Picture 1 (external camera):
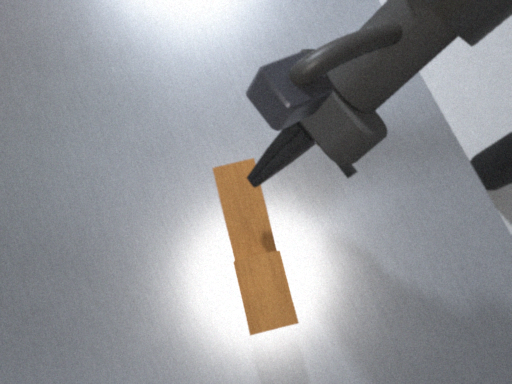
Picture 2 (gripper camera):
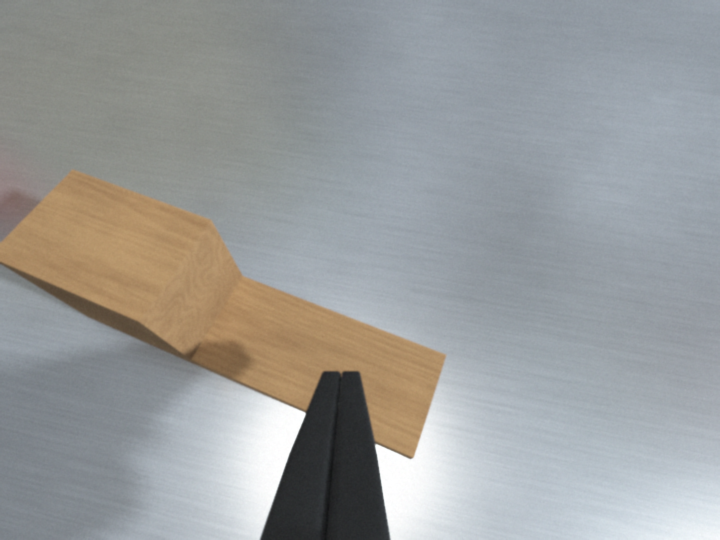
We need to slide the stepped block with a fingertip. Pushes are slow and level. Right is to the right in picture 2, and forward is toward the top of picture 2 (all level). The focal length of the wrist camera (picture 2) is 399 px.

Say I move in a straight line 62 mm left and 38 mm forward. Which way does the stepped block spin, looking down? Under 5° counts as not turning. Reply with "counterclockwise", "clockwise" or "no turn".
no turn

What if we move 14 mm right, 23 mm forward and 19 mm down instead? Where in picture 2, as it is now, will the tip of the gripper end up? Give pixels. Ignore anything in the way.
(384, 327)

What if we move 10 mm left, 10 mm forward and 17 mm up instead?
(300, 325)

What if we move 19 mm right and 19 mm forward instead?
(402, 317)

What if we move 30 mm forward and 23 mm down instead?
(345, 314)

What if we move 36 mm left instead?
(216, 379)
